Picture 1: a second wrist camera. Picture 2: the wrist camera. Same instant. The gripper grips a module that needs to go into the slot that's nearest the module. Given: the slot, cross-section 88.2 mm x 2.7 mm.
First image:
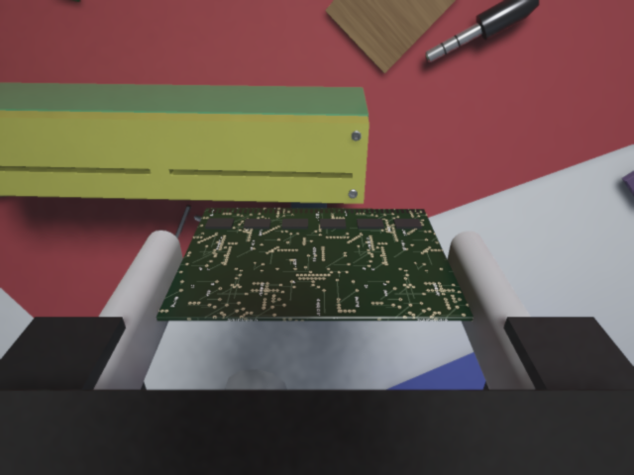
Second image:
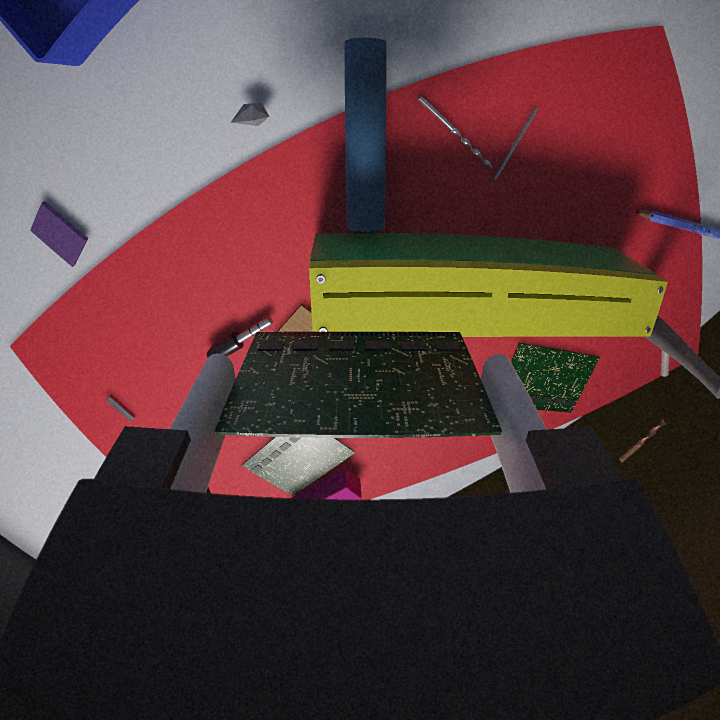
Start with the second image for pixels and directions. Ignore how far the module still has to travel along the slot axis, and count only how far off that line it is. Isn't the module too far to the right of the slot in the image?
No
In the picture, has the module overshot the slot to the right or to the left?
It has overshot to the left.
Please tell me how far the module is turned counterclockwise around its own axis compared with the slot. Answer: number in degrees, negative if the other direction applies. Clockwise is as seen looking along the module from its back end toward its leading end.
0
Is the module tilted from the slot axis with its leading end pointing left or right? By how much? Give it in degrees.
right, 3 degrees
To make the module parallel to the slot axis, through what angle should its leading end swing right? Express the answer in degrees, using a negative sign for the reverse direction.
-3
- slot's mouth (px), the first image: (260, 174)
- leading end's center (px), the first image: (315, 210)
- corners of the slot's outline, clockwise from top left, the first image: (171, 169), (350, 173), (349, 178), (172, 175)
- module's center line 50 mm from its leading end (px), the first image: (315, 290)
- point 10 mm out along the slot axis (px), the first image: (256, 183)
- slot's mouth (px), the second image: (410, 294)
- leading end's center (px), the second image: (358, 332)
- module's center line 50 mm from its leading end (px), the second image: (358, 409)
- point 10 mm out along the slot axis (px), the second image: (414, 302)
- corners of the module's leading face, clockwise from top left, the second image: (261, 331), (455, 331), (454, 335), (261, 334)
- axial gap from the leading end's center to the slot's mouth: 37.1 mm
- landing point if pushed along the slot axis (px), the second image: (354, 297)
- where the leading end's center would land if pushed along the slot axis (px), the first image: (318, 172)
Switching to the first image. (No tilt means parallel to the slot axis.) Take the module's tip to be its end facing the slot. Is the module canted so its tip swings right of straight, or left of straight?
Left
